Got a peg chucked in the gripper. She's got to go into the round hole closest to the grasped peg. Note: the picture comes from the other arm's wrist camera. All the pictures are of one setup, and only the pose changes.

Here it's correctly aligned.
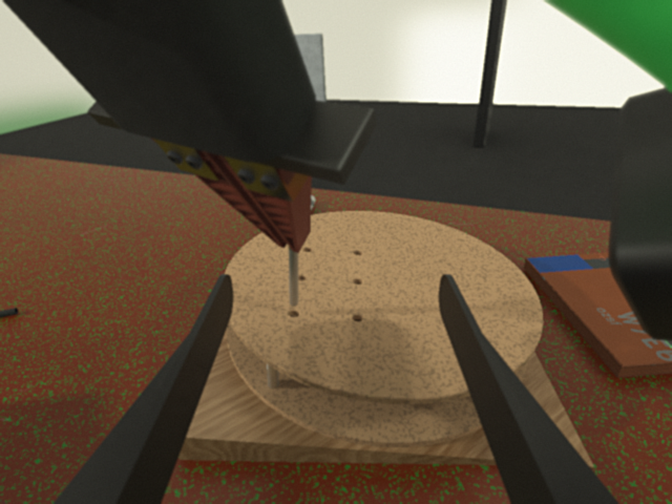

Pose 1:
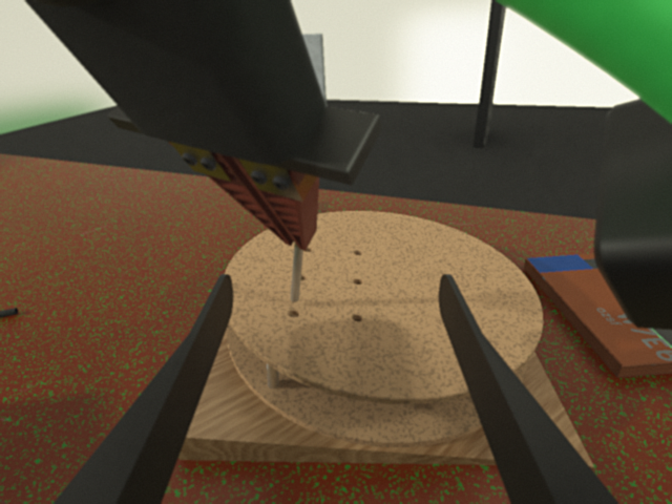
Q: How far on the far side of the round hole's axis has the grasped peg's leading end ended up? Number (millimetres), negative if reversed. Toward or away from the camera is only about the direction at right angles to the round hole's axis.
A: +6
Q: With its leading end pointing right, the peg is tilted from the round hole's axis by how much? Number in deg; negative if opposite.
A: -4
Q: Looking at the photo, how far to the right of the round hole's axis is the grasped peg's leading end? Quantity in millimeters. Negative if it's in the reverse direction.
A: 0
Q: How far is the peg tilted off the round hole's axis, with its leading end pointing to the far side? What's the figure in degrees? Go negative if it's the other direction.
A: -1
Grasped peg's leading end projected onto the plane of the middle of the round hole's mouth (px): [294, 304]
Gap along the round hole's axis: 2 mm
